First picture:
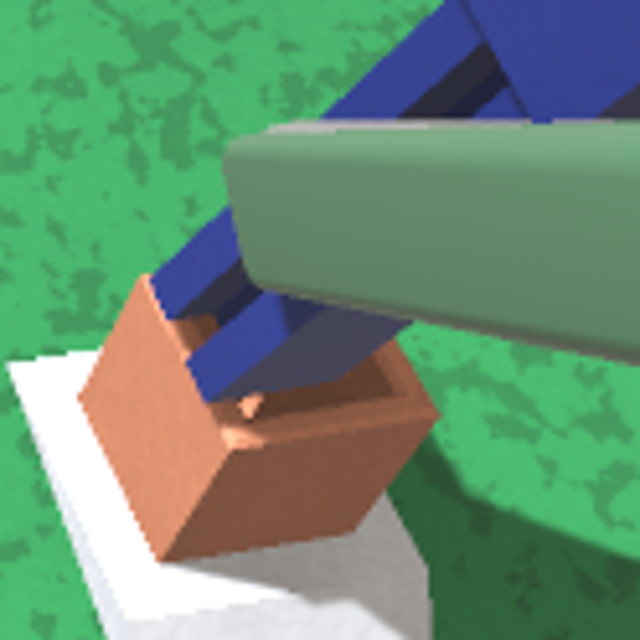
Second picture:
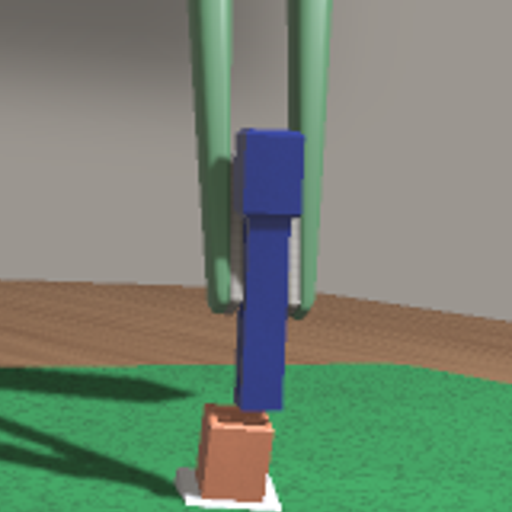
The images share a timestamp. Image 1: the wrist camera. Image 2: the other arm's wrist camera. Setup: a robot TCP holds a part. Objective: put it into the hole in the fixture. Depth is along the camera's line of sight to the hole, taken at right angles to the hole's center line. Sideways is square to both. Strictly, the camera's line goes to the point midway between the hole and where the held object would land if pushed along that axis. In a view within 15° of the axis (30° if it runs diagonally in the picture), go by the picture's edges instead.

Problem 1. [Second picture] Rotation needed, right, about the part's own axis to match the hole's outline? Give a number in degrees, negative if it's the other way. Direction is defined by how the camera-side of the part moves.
-2

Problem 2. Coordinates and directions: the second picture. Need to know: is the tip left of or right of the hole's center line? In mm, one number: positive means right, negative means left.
3.1

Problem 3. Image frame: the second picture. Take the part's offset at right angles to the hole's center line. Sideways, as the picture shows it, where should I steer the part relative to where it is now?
Further left

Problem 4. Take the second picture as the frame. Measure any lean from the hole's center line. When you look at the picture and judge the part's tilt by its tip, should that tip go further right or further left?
The tip should go further left.

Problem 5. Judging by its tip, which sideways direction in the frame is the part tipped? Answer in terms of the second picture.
Right

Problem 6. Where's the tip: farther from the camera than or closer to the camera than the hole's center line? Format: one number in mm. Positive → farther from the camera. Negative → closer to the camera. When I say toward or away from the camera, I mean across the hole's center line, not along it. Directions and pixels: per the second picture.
0.4

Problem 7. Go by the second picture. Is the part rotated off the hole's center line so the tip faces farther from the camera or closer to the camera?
closer

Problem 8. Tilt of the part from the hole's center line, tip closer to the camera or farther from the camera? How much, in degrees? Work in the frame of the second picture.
9° closer

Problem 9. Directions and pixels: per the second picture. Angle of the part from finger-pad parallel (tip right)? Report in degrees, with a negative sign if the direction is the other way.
3

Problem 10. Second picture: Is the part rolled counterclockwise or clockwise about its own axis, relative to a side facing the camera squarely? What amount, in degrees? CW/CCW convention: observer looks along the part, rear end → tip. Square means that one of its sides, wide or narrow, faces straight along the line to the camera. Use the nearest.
Can't tell exactly from this view: somewhere between 14° clockwise and 22° counterclockwise. A closer look or another angle would help.
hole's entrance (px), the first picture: [289, 340]
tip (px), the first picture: [241, 329]
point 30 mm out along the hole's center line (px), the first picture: [502, 1]
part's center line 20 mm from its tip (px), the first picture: [429, 171]
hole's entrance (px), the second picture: [238, 415]
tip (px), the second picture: [257, 407]
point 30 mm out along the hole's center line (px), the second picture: [260, 253]
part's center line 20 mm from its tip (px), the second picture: [262, 295]
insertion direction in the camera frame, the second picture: [-0.13, 0.95, 0.27]
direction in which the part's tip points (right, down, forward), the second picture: [-0.04, 0.99, 0.11]
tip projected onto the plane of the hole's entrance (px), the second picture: [256, 417]
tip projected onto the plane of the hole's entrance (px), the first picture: [230, 347]

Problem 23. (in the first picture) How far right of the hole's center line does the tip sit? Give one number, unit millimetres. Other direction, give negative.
-2.2

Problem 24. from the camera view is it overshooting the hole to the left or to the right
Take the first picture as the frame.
to the left
